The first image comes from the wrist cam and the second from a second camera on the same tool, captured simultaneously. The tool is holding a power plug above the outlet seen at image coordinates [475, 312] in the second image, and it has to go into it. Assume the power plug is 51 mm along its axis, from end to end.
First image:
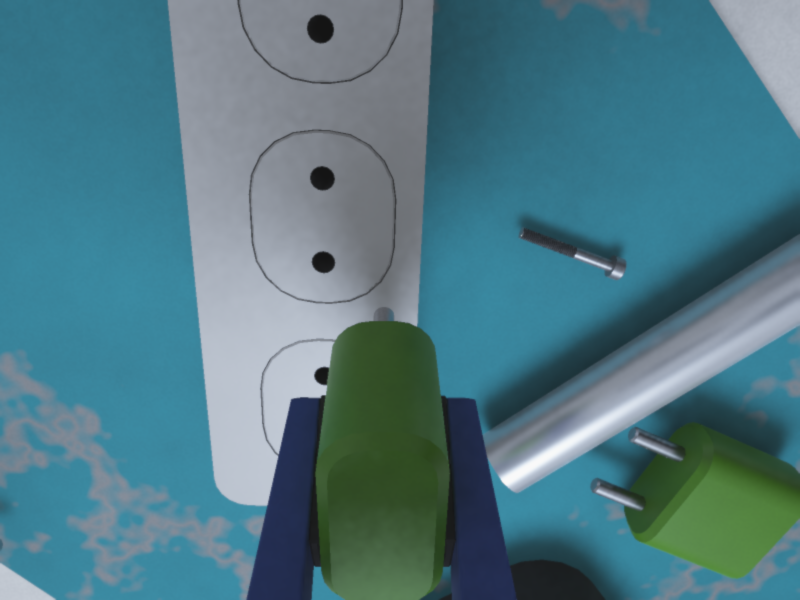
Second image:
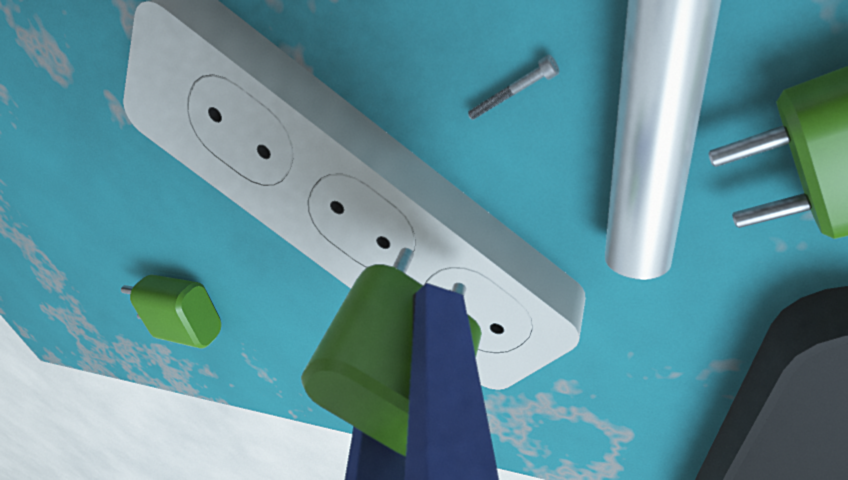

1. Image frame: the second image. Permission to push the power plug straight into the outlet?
Not yet. Tilt the power plug's tail end 5° left, pivoting on its leading end. Shift the power plug 17.4 mm right and 19.9 mm away from the camera. Then slide it straight in.
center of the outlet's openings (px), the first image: [325, 409]
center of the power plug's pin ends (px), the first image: [383, 352]
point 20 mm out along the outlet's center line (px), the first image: [315, 460]
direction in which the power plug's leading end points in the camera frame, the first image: [-0.02, -0.48, 0.87]
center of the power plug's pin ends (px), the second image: [433, 269]
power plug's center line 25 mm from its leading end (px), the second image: [409, 331]
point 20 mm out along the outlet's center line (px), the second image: [457, 356]
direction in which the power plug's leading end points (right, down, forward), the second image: [0.27, -0.60, 0.75]
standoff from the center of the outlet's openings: 10.6 mm
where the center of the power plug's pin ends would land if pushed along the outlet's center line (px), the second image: [445, 249]
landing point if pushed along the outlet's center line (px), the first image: [384, 330]
